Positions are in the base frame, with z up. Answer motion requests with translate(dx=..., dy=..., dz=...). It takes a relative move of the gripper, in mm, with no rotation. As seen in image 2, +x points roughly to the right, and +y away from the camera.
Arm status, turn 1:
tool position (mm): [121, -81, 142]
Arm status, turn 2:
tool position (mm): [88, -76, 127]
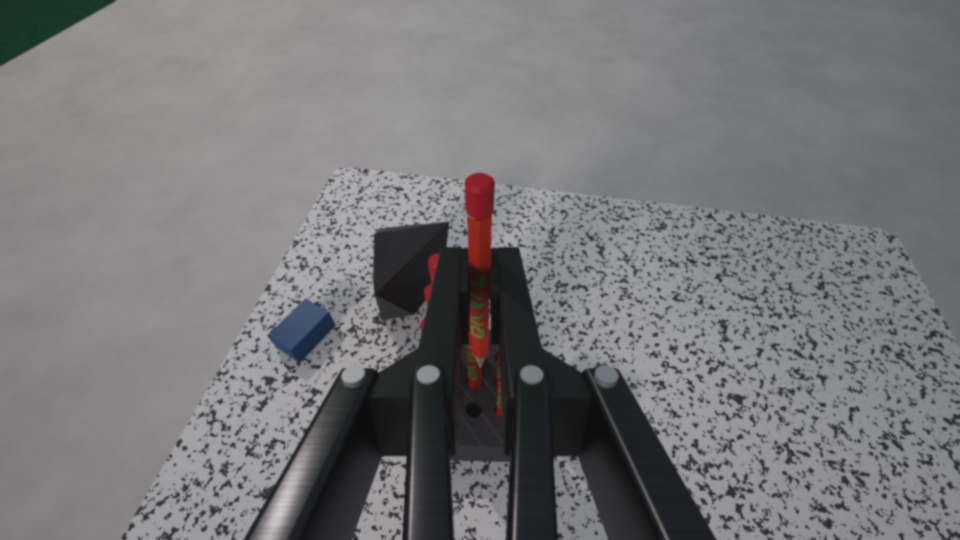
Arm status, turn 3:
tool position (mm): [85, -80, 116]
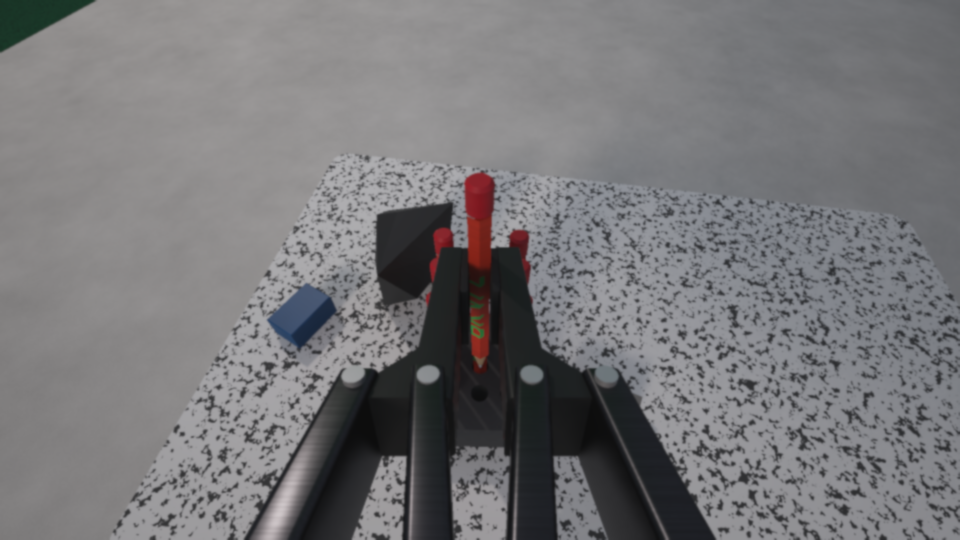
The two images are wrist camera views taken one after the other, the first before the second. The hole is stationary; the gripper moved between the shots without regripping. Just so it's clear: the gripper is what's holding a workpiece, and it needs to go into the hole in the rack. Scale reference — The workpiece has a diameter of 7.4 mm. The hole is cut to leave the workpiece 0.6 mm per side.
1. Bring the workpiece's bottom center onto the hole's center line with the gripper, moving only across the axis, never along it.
translate(dx=0, dy=0, dz=0)
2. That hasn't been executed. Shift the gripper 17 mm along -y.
translate(dx=0, dy=-17, dz=0)
